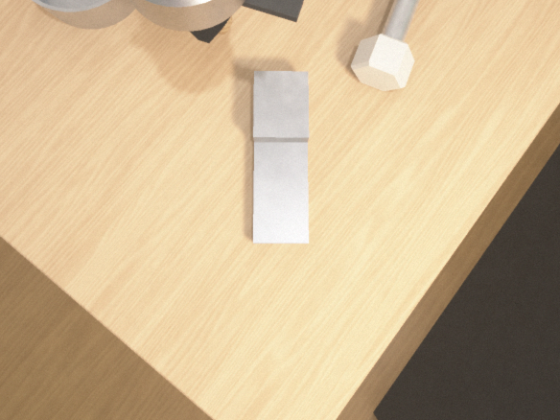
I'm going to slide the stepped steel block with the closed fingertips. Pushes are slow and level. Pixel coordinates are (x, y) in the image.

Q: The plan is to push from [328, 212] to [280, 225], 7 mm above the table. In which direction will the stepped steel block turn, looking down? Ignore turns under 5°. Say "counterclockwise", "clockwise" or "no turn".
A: clockwise
